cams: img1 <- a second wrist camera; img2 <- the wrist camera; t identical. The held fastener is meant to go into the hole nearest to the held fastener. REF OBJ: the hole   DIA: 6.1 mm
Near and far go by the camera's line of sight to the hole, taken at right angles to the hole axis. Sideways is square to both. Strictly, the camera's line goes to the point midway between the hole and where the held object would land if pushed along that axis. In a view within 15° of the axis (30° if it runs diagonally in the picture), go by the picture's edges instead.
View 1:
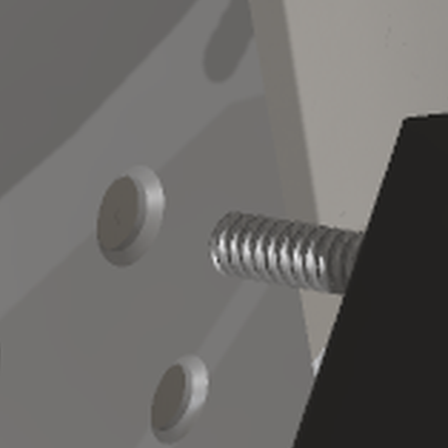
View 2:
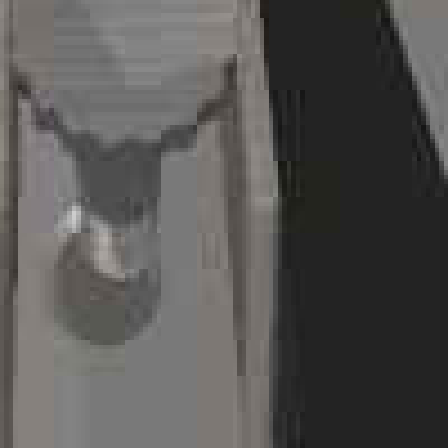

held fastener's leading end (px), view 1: [228, 243]
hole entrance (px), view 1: [131, 216]
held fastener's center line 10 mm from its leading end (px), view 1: [341, 261]
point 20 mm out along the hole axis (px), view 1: [356, 276]
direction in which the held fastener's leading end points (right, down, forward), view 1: [-0.91, -0.15, 0.39]
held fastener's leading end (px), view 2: [117, 233]
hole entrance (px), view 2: [102, 272]
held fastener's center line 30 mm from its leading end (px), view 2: [122, 59]
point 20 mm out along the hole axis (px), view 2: [142, 172]
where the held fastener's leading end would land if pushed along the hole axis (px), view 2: [100, 276]
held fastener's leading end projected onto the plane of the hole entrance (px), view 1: [128, 216]
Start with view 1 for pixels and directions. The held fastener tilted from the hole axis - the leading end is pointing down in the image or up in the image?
down
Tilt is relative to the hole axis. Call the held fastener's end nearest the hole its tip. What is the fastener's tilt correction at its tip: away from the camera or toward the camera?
The tip needs 5° toward the camera.
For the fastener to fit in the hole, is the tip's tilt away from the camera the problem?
Yes
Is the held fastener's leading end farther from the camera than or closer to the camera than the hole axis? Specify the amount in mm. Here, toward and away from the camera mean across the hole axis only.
0 mm
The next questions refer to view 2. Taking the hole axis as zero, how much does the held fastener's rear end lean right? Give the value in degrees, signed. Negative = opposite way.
-6
